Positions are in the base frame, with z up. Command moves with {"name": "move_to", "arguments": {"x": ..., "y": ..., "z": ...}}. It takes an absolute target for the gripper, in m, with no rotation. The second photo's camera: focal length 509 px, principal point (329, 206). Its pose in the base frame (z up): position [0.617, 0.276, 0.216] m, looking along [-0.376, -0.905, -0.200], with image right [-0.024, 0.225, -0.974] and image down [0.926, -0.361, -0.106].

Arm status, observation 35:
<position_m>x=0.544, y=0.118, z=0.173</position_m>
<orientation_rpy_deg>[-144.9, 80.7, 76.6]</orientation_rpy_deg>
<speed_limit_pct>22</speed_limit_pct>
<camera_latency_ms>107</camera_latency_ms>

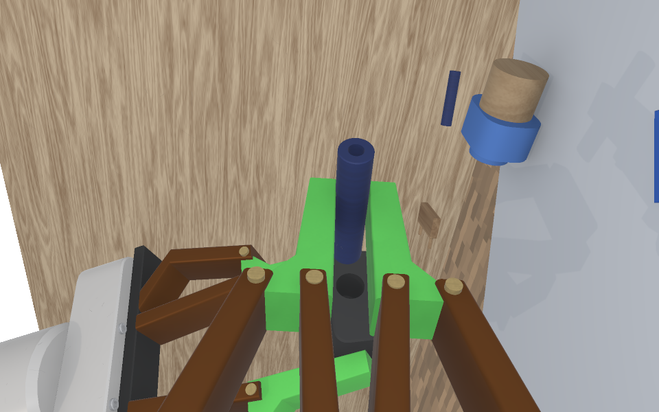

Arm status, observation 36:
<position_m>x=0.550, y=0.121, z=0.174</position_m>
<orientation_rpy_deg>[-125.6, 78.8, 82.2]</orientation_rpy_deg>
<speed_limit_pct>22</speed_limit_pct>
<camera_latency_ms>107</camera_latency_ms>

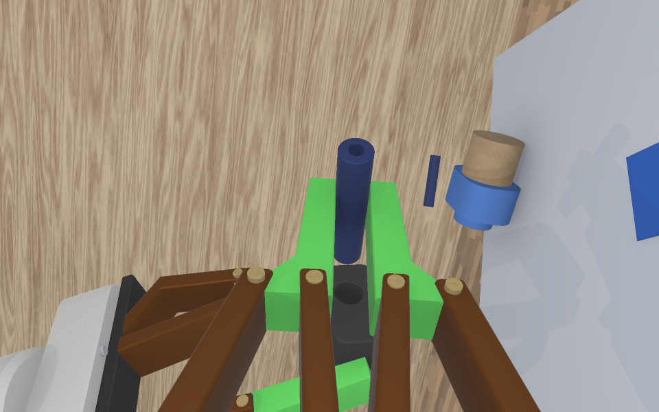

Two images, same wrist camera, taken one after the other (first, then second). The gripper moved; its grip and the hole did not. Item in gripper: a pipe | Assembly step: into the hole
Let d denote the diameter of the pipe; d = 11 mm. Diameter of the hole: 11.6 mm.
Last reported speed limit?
22%
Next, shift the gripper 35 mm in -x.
{"name": "move_to", "arguments": {"x": 0.515, "y": 0.121, "z": 0.174}}
